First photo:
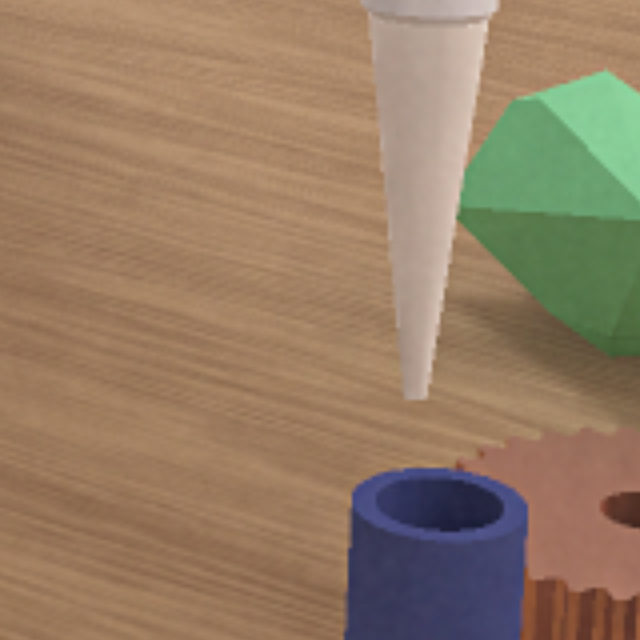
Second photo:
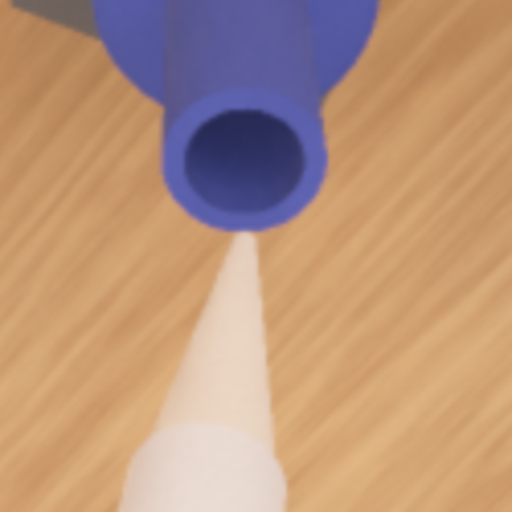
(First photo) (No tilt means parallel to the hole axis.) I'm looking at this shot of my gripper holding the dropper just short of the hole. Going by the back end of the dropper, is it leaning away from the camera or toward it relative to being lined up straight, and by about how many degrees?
Away from the camera, 6°

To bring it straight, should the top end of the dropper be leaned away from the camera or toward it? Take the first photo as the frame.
Lean it 6 degrees toward the camera.

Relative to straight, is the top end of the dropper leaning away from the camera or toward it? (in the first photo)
It leans 6 degrees away from the camera.

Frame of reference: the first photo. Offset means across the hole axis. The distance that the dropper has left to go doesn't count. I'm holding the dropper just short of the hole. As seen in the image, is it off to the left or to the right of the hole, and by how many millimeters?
To the left, 2.9 mm

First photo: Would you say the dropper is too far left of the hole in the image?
Yes
